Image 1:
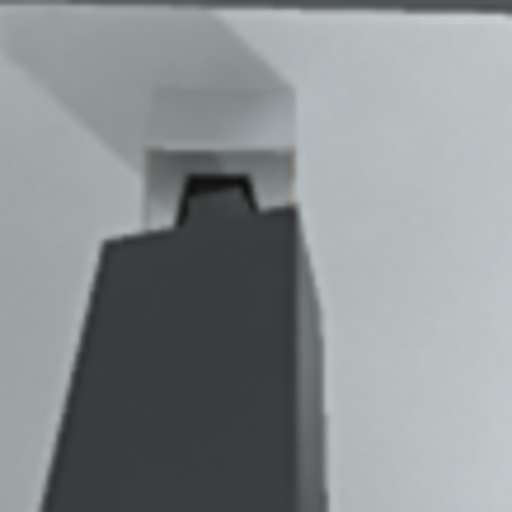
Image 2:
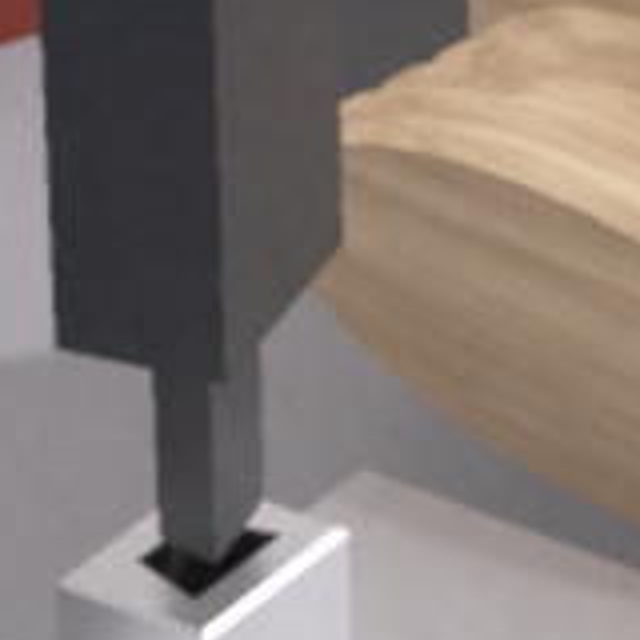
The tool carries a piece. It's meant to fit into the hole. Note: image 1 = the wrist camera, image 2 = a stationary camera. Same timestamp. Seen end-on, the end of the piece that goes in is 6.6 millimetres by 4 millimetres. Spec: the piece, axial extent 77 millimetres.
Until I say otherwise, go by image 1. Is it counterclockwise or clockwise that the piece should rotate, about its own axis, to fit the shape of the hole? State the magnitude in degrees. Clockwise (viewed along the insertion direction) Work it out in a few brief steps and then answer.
Across its leading end, its midline runs from [189, 216] to [250, 204]
Matched to the hole, that would run from [188, 209] to [251, 211]
So it's rolled about 13° counterclockwise
So: Clockwise, 13°
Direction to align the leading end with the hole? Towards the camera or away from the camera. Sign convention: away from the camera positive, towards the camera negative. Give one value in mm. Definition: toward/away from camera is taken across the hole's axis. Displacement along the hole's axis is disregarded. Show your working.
Image 1: leading end at [219, 210], hole at [218, 201]
Image 2: leading end at [207, 532], hole at [202, 552]
Let g be the gap along the axis, d the offset away from image 1's camera, and s the offset to the right in image 1
s ≈ 0.2 mm
In image 1 it looks 0.8 mm out along the axis: 0.36 g + 0.93 d = 0.8
In image 2 it looks 1.1 mm out along the axis: 0.84 g - 0.37 d + 0.4 s = 1.1
Solving: g = 1.4 mm, d = 0.3 mm
So: -0.3
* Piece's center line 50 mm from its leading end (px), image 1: [193, 487]
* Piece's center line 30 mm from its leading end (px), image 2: [192, 58]
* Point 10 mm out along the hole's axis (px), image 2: [197, 399]
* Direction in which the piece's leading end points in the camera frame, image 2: [0.05, 0.83, 0.55]
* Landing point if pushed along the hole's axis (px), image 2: [208, 553]
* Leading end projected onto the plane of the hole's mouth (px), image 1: [220, 204]
